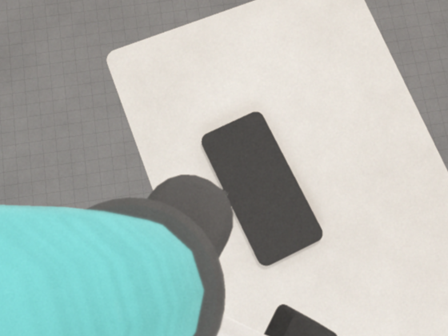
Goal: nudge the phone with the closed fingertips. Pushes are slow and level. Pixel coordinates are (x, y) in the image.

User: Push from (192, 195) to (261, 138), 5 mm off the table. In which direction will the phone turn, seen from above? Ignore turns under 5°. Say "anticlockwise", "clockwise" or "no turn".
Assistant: clockwise
